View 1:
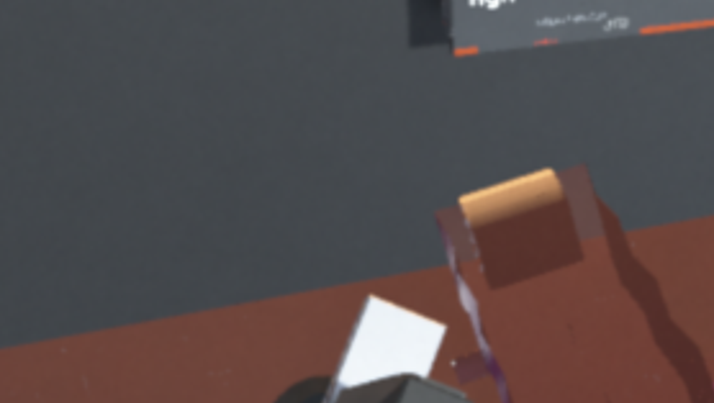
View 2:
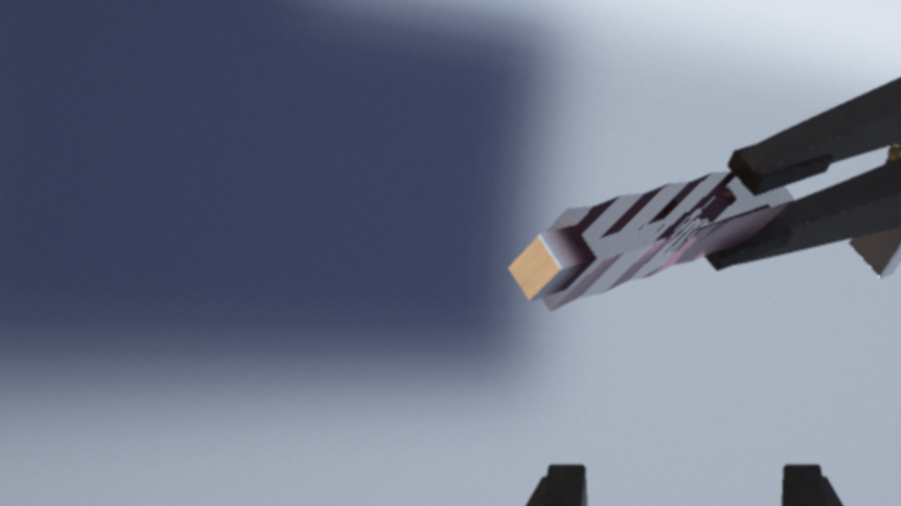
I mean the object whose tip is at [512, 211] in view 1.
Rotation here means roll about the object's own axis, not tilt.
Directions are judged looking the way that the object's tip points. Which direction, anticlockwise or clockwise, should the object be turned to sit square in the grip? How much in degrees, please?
14° clockwise

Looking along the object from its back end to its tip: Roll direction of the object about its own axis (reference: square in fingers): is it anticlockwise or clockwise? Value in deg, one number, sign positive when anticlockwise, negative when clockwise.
+14

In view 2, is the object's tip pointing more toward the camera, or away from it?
Toward
